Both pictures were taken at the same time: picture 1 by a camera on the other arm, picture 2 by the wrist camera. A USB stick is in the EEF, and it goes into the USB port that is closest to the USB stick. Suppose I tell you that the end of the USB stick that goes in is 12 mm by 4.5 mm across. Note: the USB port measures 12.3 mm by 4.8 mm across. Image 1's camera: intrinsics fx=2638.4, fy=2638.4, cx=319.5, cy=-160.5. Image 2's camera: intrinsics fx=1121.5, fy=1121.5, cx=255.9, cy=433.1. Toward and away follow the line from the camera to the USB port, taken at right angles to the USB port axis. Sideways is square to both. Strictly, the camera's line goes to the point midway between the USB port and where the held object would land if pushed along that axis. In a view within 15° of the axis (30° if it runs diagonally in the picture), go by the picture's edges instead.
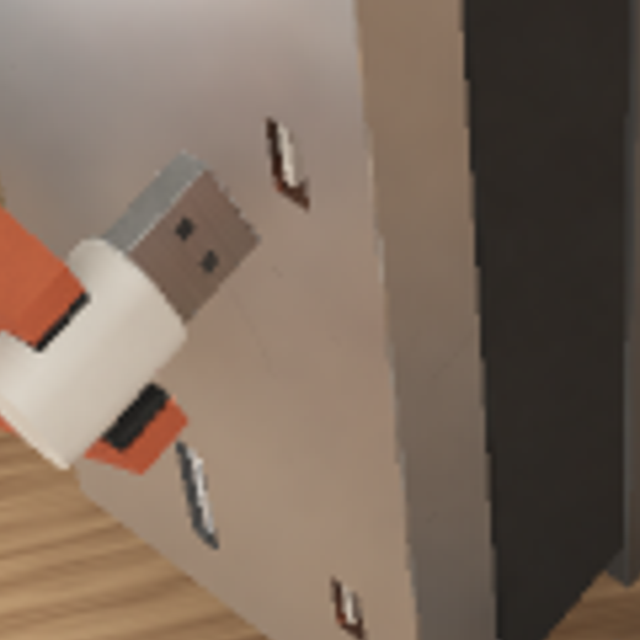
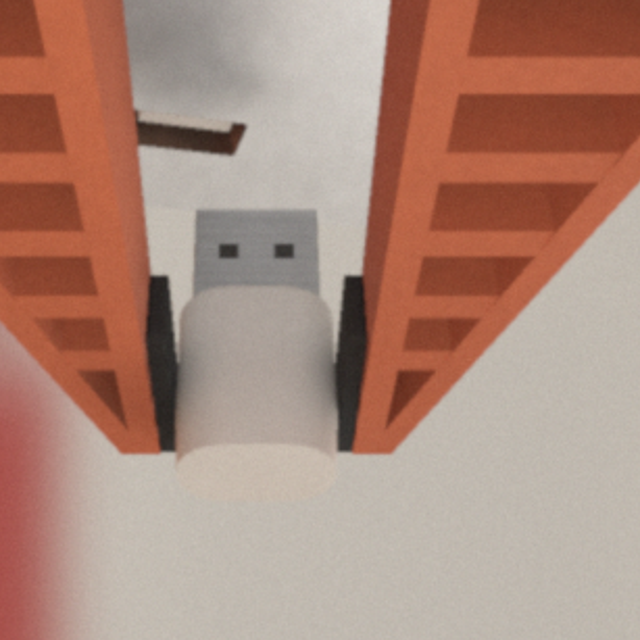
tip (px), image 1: (221, 195)
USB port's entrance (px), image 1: (287, 165)
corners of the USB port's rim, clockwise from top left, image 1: (264, 115), (300, 138), (310, 213), (275, 190)
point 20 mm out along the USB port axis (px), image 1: (152, 294)
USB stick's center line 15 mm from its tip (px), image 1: (118, 309)
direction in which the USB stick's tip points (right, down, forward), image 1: [0.64, -0.68, 0.35]
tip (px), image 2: (256, 223)
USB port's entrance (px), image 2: (184, 133)
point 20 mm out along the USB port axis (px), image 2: (213, 293)
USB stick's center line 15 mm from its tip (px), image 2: (256, 343)
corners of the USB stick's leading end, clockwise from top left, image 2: (195, 207), (317, 207), (315, 238), (197, 238)
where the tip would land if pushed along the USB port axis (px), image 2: (240, 147)
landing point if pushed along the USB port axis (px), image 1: (290, 130)
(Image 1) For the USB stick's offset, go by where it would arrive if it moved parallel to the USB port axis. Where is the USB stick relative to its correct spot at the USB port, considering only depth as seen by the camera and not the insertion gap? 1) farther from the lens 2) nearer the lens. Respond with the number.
2
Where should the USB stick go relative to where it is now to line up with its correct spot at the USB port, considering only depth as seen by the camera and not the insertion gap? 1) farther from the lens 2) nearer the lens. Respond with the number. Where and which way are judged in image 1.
1
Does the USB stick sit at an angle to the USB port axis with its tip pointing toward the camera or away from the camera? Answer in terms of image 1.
toward
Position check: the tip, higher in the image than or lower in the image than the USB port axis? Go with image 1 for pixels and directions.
higher
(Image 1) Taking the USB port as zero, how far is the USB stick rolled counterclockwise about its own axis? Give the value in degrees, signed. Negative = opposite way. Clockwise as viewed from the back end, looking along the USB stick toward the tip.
19.0
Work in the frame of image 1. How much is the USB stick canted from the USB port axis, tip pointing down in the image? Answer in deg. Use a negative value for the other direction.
-4.4
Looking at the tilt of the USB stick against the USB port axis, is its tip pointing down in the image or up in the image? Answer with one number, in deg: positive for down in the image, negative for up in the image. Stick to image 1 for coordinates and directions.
-4.4
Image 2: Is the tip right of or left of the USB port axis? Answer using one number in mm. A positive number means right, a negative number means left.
5
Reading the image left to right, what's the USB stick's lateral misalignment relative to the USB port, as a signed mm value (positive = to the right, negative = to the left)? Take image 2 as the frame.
+5 mm
